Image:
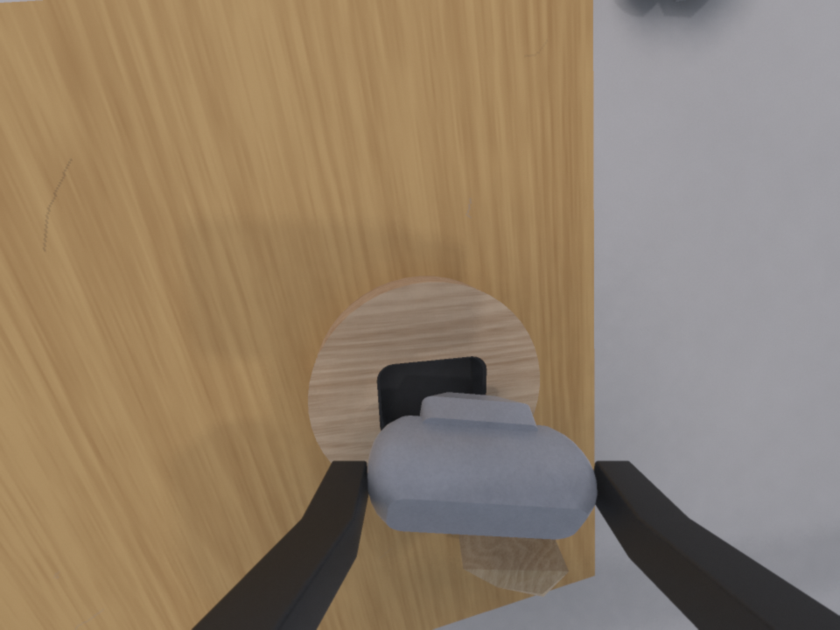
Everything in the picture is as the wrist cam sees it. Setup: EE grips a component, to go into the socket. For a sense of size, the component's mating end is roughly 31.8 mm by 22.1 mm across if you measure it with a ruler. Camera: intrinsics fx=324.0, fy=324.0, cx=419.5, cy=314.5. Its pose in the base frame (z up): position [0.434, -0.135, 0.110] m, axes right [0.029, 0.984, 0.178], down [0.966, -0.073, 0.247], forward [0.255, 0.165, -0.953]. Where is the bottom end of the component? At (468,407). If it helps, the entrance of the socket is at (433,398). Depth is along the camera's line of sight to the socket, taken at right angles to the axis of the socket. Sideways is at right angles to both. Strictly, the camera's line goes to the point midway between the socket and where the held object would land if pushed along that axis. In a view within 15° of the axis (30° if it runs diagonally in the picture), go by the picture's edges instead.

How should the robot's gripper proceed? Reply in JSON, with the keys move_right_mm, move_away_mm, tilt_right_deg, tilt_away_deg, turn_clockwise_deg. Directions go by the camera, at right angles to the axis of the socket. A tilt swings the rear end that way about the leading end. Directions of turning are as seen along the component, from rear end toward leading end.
{"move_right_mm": -8.5, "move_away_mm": -4.6, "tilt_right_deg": 17, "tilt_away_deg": -13, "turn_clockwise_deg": -6}
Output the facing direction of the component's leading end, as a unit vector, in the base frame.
[-0.31, 0.18, -0.93]
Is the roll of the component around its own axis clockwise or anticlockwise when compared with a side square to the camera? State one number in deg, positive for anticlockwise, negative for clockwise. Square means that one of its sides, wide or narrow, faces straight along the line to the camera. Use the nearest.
-17
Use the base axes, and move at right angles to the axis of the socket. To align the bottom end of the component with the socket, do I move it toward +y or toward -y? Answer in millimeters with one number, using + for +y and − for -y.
-10
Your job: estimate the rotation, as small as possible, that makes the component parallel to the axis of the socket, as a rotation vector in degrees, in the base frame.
[-10, -18, 0]
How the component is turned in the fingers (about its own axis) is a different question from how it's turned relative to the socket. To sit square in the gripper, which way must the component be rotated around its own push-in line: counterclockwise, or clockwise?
It must be rotated counterclockwise, by 6 degrees.
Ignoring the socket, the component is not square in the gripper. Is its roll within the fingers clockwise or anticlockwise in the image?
Clockwise
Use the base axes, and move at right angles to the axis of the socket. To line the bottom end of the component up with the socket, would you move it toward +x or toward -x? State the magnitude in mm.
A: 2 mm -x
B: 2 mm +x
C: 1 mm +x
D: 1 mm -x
D
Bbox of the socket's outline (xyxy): [379, 357, 484, 438]
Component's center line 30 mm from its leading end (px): (483,504)
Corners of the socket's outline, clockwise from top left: (379,368), (484,357), (482,424), (383,438)
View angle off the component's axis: 49°
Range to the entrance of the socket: 11.3 cm
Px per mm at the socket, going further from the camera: 2.6
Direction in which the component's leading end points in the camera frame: [0.00, -0.55, 0.84]
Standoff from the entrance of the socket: 7 mm
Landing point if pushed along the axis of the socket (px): (461,396)
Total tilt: 21°
